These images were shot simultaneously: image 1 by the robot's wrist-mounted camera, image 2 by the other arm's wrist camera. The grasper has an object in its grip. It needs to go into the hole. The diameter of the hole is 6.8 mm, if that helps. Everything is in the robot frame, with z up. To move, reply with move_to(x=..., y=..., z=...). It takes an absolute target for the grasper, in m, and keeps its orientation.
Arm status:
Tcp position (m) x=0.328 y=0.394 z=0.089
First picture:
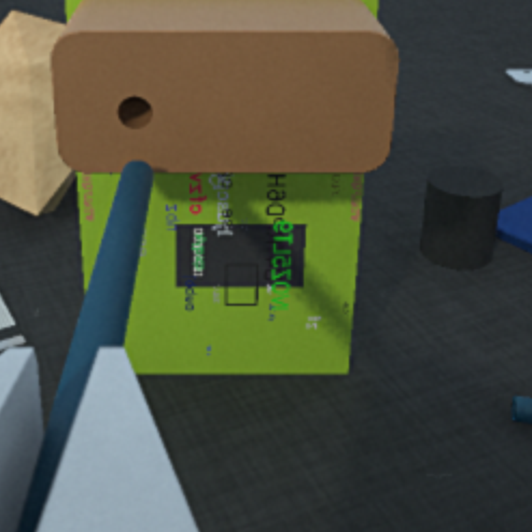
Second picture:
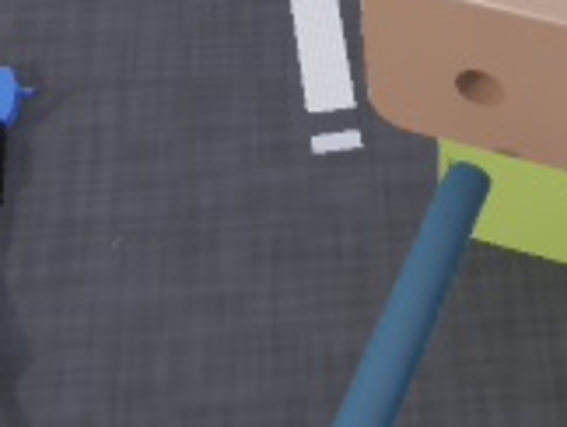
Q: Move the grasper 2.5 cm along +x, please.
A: move_to(x=0.353, y=0.394, z=0.089)
